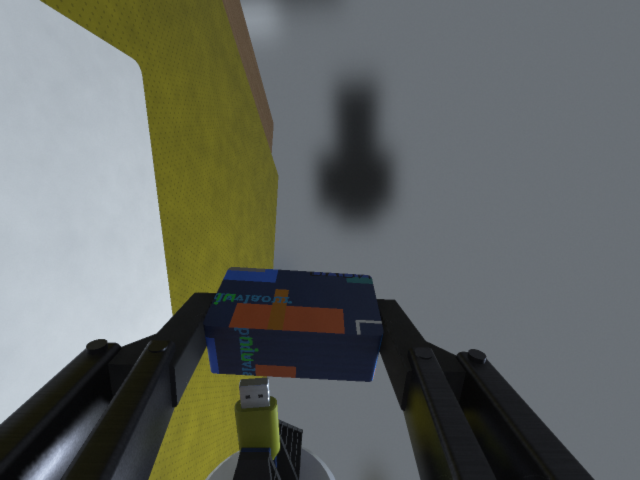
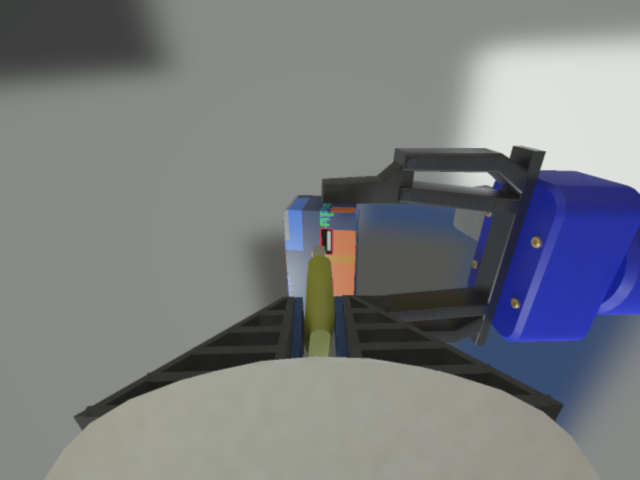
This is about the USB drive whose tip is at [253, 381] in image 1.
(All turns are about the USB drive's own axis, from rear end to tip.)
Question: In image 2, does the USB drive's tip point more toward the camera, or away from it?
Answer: away
